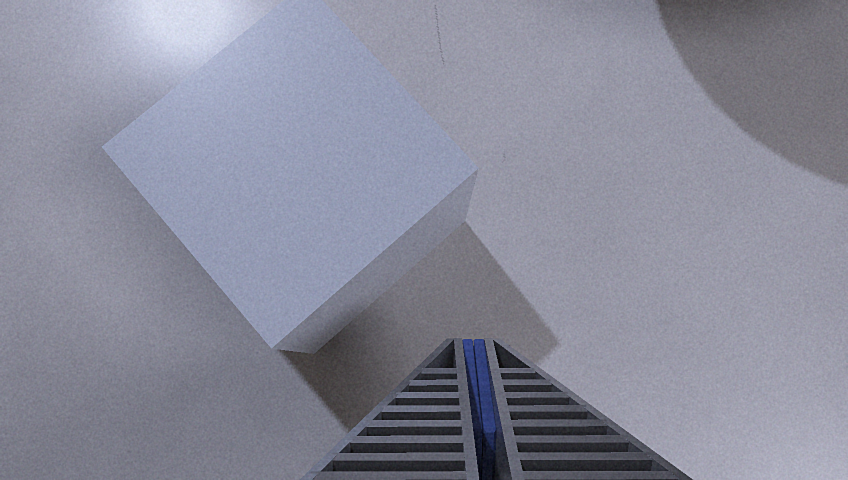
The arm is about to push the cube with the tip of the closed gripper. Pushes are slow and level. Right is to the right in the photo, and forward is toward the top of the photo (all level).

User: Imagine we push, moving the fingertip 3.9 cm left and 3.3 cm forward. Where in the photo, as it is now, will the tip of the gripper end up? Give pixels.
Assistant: (302, 222)

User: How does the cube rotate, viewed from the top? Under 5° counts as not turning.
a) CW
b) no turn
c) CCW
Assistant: a
